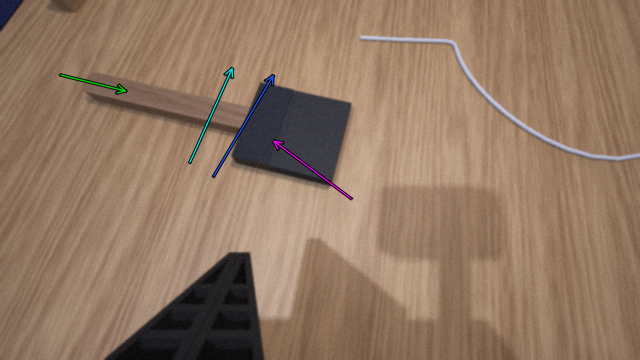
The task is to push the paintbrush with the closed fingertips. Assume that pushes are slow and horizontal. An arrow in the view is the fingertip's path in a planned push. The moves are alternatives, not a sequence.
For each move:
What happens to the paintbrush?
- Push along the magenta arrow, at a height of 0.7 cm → It slides along with almost no turn.
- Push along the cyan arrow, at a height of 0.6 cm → It slides, and turns clockwise by about 35° (seen from above).
